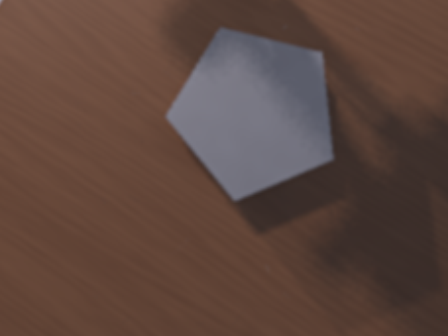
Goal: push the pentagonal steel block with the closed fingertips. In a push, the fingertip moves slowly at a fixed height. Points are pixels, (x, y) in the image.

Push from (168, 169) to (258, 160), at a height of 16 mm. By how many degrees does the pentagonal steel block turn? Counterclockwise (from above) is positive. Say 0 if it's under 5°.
33
